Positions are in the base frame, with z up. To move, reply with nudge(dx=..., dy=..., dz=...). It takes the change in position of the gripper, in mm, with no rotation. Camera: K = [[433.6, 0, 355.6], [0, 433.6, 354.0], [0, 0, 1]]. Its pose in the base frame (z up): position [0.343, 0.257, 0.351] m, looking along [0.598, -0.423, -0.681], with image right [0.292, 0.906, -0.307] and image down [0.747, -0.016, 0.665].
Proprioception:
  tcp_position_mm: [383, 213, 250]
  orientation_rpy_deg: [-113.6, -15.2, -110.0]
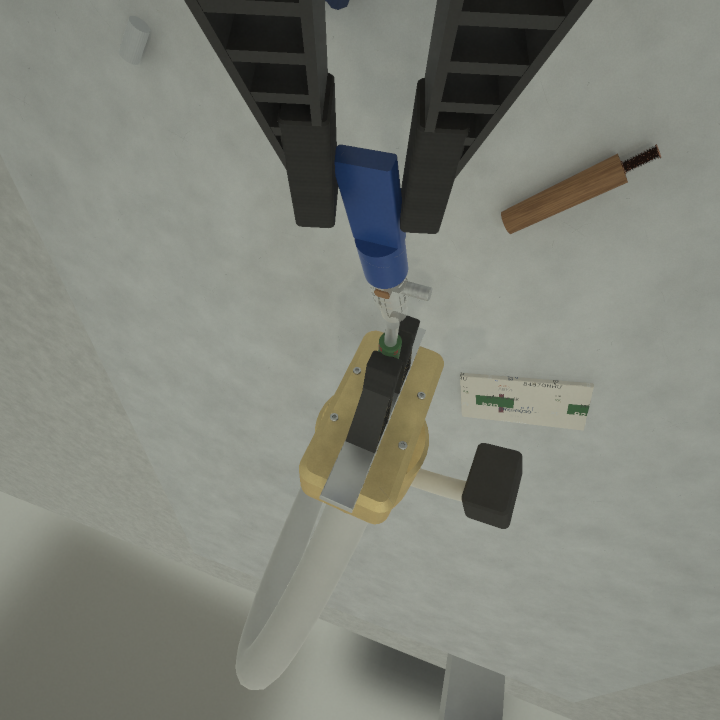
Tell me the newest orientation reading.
[-113.6, -15.2, -110.0]
